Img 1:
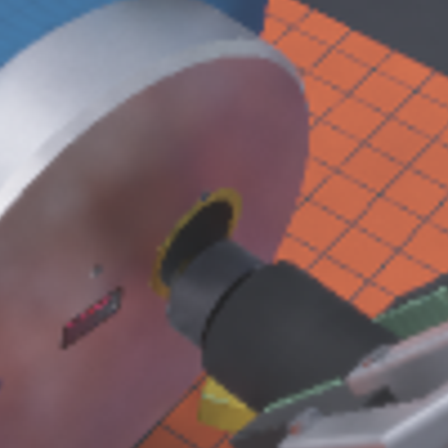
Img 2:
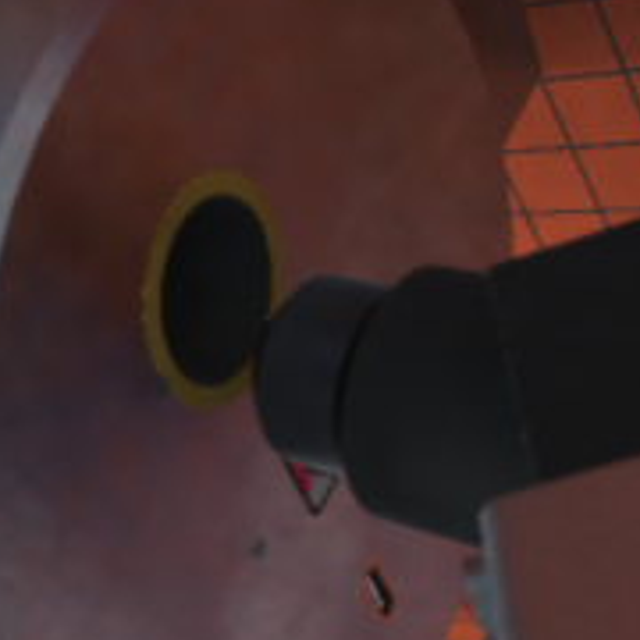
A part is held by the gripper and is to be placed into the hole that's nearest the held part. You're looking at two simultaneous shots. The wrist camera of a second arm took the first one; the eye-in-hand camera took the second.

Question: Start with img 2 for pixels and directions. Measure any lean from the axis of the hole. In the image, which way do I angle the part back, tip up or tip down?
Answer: Tip down
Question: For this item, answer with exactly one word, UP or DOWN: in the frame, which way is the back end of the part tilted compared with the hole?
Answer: DOWN
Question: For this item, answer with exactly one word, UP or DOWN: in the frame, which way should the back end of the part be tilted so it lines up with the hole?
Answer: UP
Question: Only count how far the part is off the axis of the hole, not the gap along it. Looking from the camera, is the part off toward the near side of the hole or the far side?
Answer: Far side
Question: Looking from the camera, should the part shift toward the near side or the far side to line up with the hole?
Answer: Near side
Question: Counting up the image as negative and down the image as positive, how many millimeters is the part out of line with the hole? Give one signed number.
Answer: +6.0 mm
